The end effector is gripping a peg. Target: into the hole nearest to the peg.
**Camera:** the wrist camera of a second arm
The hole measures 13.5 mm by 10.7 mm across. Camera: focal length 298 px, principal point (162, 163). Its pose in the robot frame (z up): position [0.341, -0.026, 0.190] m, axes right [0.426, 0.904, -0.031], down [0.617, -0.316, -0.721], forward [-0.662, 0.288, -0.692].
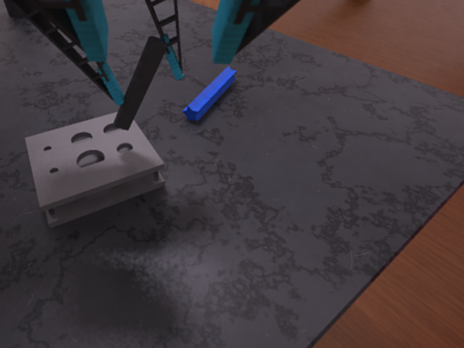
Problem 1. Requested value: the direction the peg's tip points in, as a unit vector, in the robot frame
[-0.23, -0.38, -0.90]
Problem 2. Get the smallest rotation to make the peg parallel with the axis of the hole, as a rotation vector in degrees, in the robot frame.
[22, -13, 0]
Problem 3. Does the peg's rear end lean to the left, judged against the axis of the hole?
No
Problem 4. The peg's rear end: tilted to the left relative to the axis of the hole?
No
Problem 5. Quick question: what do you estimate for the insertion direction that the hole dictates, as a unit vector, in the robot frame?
[0.00, 0.00, -1.00]
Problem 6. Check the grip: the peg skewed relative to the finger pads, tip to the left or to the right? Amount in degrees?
47° left
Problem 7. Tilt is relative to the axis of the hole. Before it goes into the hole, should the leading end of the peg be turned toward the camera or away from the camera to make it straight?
toward
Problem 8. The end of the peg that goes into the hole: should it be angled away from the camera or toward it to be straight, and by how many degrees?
Toward the camera, 8°
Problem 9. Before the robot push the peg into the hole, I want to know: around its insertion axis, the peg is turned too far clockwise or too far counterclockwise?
Too far clockwise
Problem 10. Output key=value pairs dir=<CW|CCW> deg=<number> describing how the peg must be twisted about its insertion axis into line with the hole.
dir=CCW deg=19
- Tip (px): (121, 125)
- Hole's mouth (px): (124, 148)
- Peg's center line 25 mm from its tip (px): (131, 101)
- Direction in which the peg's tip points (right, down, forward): [-0.41, 0.63, 0.66]
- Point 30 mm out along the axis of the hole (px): (120, 118)
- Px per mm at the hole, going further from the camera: 0.8
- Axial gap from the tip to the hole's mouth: 23.5 mm
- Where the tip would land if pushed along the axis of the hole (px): (124, 148)
